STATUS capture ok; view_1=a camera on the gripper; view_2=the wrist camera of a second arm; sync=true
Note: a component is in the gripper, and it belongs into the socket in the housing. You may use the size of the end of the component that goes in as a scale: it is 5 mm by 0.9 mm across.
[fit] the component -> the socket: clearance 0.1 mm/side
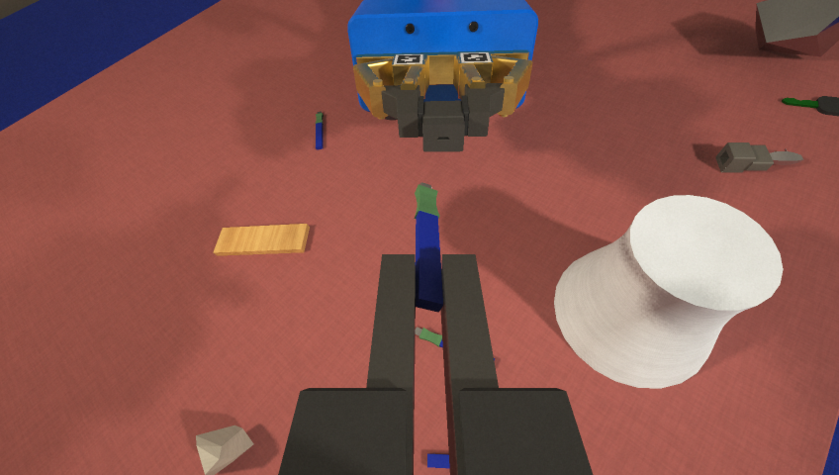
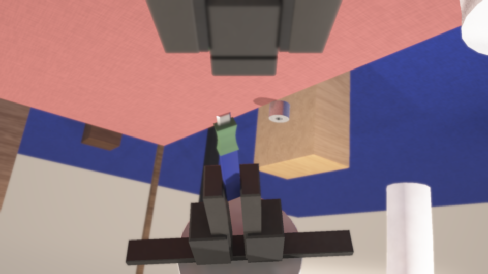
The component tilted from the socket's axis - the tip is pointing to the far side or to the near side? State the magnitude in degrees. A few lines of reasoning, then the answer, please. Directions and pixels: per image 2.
Tip at x=223, y=114
50 mm back along its center line: x=232, y=190
If it were straight, that would be at x=228, y=183
The difference has a component of 6.6 px to the near side
At about 2.07 px/mm, that's 6.6 / 2.07 = 3.2 mm
Its rear end leans asin(3.2 / 50) = 4° that way, so its tip points to the far side
Answer: Far side, 4°

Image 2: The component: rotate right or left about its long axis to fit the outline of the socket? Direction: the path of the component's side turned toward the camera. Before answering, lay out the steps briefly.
Across its tip, its midline runs from x=217, y=117 to x=230, y=112
Matched to the socket, that would run from x=216, y=115 to x=230, y=114
So it's rolled about 22° right
Answer: Left

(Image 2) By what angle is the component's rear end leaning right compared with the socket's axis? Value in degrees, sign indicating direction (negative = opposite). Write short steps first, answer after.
Tip at x=223, y=114
50 mm back along its center line: x=232, y=190
If it were straight, that would be at x=228, y=183
The difference has a component of 3.8 px right
At about 2.31 px/mm, that's 3.8 / 2.31 = 1.6 mm
Its rear end leans asin(1.6 / 50) = 2° that way, so its tip points left
Answer: +2

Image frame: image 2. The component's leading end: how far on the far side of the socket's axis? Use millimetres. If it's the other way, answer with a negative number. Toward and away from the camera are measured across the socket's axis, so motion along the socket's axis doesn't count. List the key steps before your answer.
Image 2: tip at x=223, y=114, socket at x=244, y=58
Image 1: tip at x=426, y=184, socket at x=443, y=138
Let g be the gap along the axis, d the offset away from image 2's camera, and s the offset to the right in image 2
s ≈ -6.6 mm
In image 2 it looks 18.5 mm out along the axis: 0.7 g - 0.71 d - 0.03 s = 18.5
In image 1 it looks 15.8 mm out along the axis: 0.48 g + 0.87 d + 0.07 s = 15.8
Solving: g = 28.9 mm, d = 2.7 mm
Answer: +2.7

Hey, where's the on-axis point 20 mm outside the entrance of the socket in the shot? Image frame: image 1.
x=444, y=165

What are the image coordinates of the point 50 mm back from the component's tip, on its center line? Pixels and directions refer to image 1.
x=428, y=290

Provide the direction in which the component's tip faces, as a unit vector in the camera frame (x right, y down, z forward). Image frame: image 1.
[0.00, -0.65, 0.76]

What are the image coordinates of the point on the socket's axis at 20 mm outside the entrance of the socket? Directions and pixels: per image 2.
x=244, y=104

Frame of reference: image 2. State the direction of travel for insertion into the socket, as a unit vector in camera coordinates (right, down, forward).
[0.00, -0.56, -0.83]

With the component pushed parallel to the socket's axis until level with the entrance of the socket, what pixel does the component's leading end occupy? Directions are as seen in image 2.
x=219, y=52

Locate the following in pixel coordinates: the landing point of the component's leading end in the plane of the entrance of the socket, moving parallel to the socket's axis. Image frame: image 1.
x=427, y=144

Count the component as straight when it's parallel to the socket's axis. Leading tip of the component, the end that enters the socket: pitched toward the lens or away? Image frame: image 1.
Away

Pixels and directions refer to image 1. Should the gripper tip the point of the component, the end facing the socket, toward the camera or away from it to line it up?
Toward the camera
